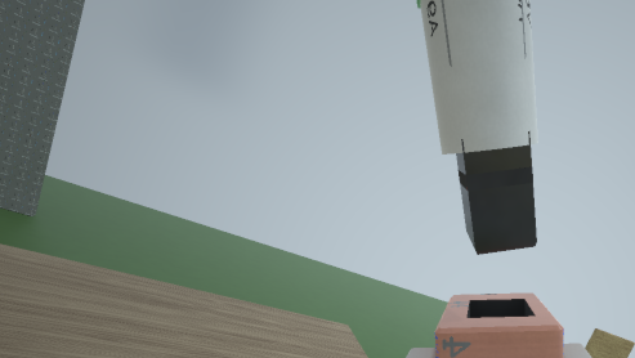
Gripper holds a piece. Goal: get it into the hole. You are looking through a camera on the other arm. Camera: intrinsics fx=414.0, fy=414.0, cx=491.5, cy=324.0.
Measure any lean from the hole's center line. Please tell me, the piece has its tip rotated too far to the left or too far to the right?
Too far to the right.
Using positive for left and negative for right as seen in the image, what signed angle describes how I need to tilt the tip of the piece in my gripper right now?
5°
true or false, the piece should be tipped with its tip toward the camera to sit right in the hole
true
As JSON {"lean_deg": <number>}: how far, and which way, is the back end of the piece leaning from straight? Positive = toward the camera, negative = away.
{"lean_deg": 11}
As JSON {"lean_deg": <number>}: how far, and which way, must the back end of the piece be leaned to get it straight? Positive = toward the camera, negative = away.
{"lean_deg": -11}
